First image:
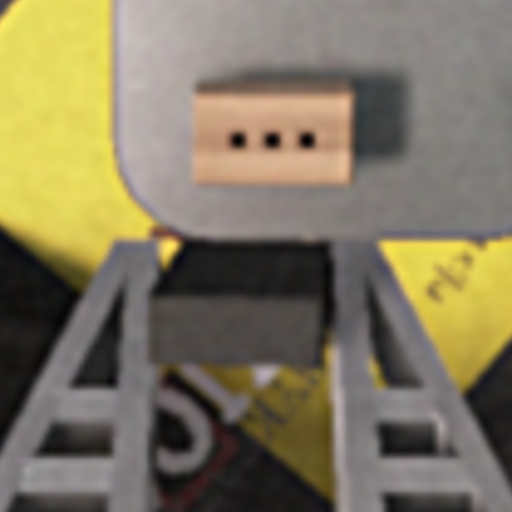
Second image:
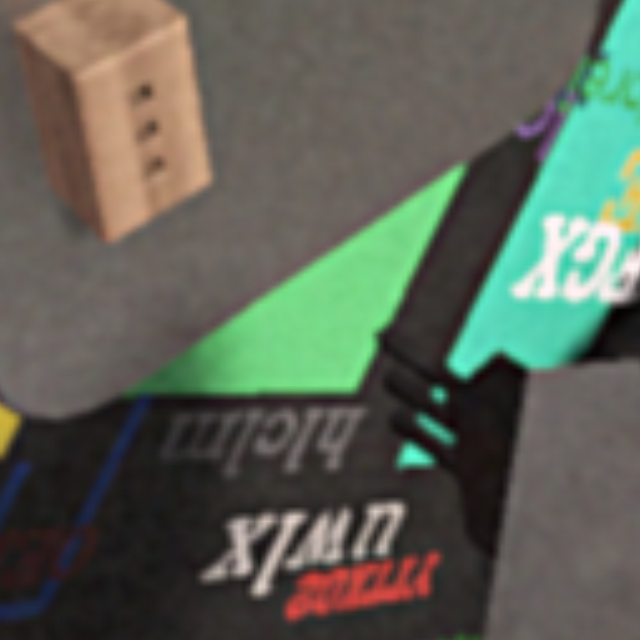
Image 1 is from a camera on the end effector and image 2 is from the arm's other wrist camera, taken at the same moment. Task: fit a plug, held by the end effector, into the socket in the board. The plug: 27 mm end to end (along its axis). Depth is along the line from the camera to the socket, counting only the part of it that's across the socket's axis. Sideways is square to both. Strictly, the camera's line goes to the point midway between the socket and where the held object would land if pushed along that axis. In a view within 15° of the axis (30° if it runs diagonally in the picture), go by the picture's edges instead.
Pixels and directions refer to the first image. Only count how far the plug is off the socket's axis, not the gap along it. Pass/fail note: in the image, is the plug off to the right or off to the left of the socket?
Off to the left
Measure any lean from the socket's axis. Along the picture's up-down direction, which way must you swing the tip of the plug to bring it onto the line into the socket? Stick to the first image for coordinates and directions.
Upward
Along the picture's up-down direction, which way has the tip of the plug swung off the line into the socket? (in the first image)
Downward
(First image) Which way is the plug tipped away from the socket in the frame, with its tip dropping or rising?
dropping
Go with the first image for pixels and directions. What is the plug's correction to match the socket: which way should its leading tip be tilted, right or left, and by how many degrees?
Left, 5 degrees
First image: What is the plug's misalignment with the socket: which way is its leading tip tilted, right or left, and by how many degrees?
Right, 5 degrees
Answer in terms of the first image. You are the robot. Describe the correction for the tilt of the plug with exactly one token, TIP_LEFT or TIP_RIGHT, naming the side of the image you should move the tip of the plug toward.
TIP_LEFT
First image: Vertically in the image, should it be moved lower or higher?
Higher
